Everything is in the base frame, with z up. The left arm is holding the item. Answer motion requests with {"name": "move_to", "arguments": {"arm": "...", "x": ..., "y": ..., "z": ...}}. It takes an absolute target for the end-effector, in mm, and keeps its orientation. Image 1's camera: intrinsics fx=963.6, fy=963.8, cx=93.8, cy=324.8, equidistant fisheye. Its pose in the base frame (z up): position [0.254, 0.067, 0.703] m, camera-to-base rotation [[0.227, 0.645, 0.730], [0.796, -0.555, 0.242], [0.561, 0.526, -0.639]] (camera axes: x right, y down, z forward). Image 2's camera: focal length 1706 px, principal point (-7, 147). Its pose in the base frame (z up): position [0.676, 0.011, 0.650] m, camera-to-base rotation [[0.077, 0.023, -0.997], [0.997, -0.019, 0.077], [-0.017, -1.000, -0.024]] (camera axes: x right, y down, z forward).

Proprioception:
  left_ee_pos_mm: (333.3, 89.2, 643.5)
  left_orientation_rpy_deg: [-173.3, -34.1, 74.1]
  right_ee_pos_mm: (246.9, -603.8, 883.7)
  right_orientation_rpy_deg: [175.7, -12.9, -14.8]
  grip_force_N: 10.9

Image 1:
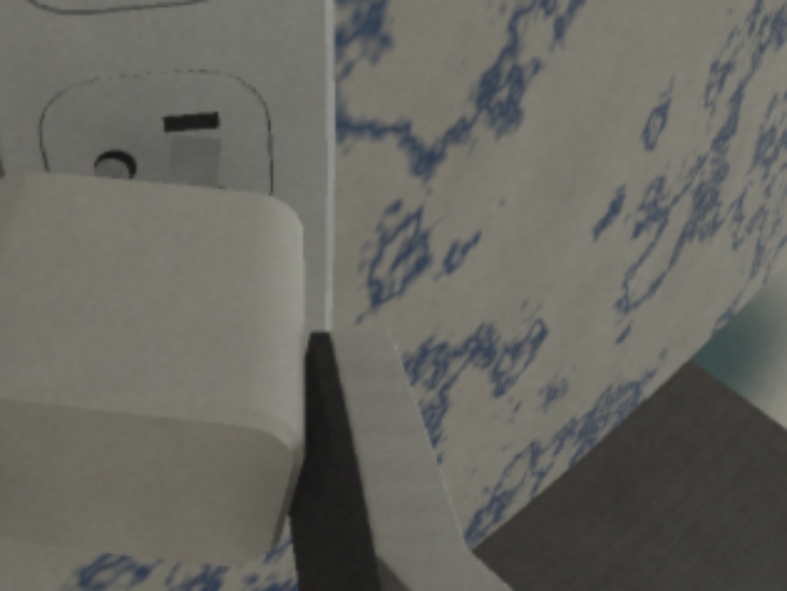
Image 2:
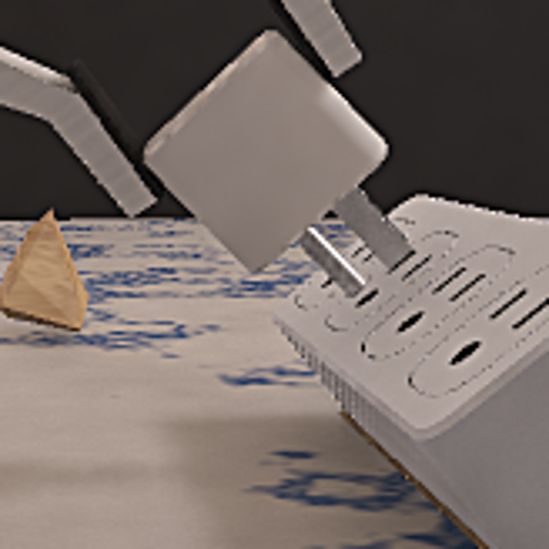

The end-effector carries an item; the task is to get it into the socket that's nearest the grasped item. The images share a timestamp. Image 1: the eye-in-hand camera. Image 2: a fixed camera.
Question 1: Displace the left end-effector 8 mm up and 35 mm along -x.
{"name": "move_to", "arguments": {"arm": "left", "x": 298.3, "y": 89.2, "z": 651.5}}
